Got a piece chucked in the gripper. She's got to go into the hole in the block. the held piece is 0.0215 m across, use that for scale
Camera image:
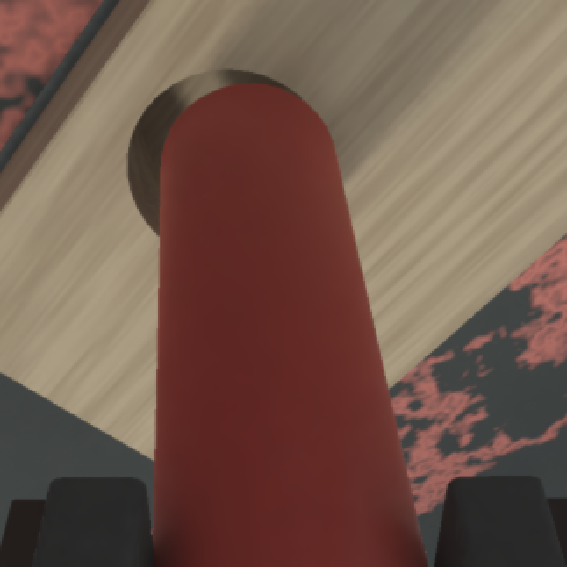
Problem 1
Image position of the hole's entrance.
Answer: (231, 175)

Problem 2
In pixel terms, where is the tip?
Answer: (249, 170)

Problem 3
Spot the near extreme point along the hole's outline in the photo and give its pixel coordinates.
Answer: (234, 69)

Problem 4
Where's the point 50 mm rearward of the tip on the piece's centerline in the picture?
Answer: (276, 446)

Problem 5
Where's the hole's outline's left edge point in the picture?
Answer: (127, 169)

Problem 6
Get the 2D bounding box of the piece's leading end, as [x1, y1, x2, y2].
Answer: [161, 83, 336, 247]

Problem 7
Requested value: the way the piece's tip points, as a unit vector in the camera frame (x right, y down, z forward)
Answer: [-0.08, -0.72, 0.69]

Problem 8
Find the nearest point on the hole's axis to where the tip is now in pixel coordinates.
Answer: (231, 180)

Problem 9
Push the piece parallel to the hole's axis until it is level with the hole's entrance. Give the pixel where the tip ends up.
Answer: (249, 164)

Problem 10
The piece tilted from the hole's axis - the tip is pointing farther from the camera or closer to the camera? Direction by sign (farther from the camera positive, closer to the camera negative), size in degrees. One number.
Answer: -1

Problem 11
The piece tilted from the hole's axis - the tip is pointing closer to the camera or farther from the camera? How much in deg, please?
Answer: closer, 1 deg

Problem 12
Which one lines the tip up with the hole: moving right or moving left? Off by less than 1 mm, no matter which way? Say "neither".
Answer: left

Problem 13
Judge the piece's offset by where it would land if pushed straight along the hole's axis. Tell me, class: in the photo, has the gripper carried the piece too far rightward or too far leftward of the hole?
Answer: It has carried it too far rightward.

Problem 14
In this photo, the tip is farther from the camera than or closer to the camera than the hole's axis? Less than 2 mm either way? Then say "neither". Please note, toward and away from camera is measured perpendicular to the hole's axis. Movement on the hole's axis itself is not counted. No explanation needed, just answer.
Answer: neither

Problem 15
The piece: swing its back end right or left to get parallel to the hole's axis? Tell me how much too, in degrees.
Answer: left, 3 deg

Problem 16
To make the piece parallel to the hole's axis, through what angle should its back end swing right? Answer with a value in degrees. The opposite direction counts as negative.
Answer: -3

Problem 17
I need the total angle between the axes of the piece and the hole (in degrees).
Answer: 4 deg
